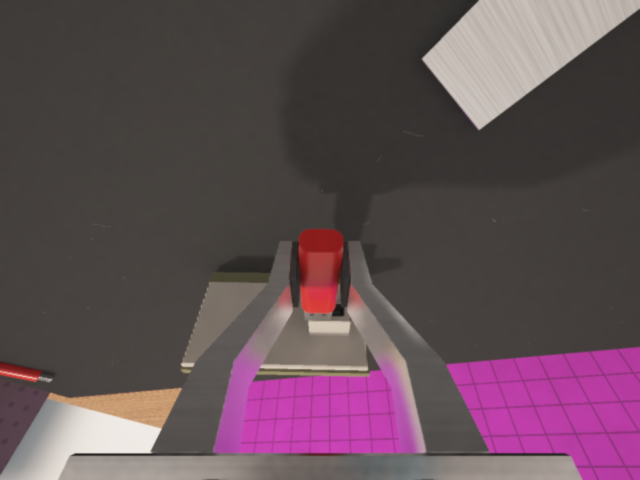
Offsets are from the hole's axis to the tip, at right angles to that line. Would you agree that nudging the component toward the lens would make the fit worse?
Yes
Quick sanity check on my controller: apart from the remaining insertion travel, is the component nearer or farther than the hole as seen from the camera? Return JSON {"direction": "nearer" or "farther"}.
{"direction": "nearer"}
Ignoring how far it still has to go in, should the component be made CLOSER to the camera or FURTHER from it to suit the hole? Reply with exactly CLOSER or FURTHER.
FURTHER
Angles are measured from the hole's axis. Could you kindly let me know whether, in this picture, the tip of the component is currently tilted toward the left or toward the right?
The tip is tilted toward the left.
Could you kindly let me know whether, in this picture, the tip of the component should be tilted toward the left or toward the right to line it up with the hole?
The tip should be tilted toward the right.
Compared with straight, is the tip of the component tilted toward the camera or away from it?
The tip is tilted 3° away from the camera.
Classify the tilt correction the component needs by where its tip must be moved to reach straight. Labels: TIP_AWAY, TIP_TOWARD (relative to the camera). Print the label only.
TIP_TOWARD
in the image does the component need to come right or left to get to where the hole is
right
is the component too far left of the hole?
yes
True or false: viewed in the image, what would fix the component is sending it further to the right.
True
